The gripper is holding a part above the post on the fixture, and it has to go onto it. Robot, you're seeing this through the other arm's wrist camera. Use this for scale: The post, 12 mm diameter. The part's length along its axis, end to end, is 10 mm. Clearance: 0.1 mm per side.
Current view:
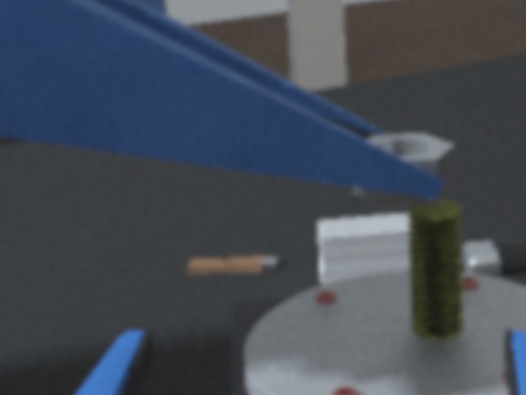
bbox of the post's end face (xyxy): [407, 199, 460, 217]
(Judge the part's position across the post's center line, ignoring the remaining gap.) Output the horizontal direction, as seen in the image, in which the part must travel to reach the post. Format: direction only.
right
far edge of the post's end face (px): (433, 198)
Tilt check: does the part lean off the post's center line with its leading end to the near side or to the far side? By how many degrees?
0 deg
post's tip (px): (434, 207)
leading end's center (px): (404, 191)
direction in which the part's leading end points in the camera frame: [0.00, 0.99, 0.17]
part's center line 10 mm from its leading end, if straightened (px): (402, 147)
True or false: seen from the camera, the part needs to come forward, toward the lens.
True
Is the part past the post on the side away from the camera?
Yes
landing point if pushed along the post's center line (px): (404, 204)
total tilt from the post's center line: 2 deg
